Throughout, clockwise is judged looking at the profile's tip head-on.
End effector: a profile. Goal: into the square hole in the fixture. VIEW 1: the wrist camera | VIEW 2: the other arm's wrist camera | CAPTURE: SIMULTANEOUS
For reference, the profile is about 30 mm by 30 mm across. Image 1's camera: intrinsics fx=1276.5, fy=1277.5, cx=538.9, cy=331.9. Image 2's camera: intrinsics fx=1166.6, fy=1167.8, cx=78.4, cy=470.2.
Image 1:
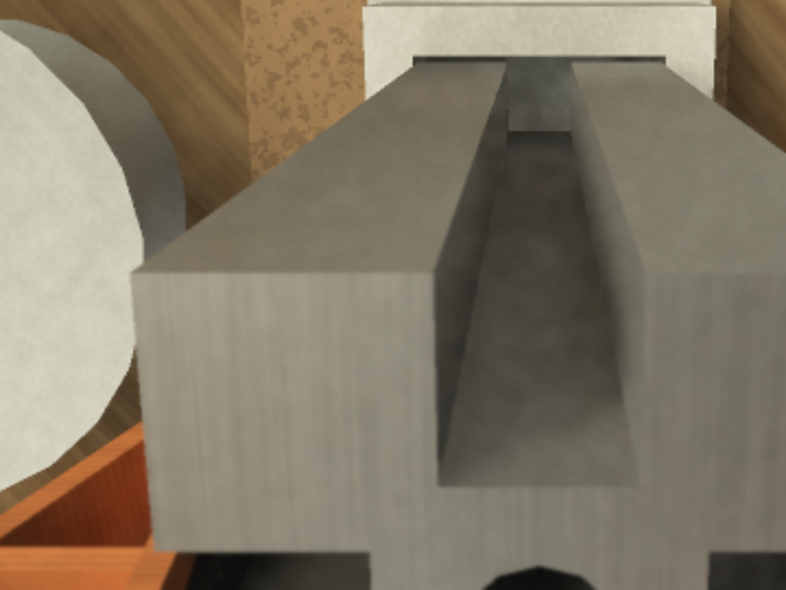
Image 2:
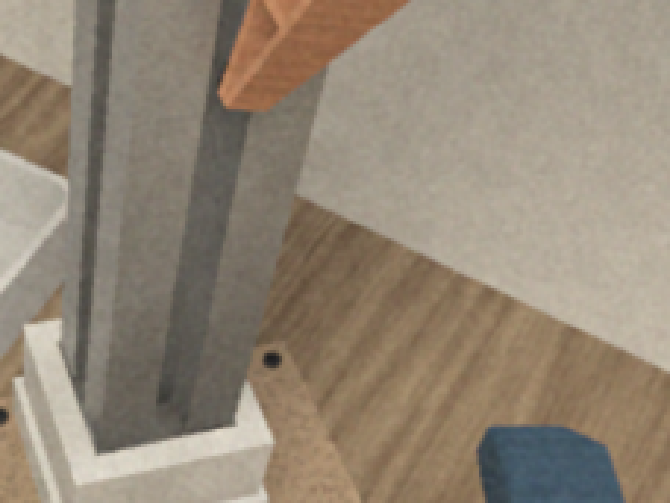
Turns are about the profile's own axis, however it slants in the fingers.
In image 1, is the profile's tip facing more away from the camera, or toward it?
away
